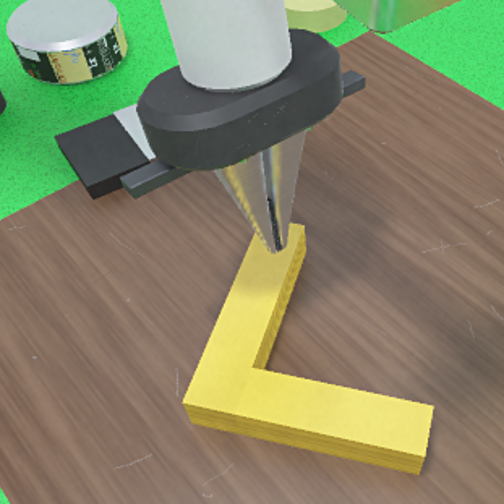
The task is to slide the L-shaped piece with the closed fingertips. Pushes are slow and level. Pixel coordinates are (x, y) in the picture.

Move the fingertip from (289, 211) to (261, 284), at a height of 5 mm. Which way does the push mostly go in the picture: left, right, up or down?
down

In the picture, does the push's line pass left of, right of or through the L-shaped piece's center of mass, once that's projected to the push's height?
Left of it

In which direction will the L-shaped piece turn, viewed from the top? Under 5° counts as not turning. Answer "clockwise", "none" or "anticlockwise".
anticlockwise
